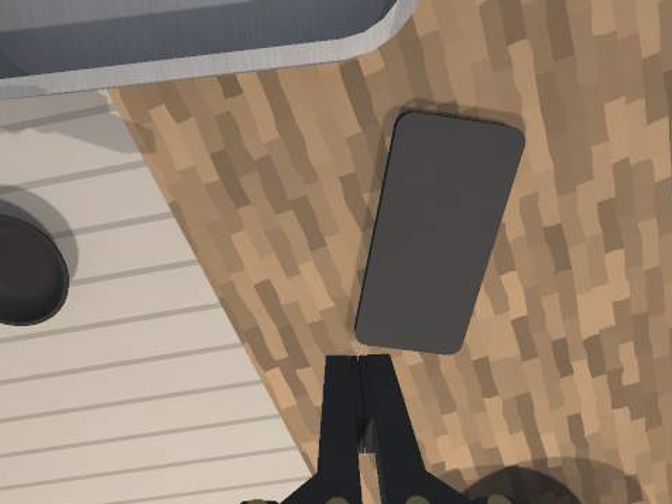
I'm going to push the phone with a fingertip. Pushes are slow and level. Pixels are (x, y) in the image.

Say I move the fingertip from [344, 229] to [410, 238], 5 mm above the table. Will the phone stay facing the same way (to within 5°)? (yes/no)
yes
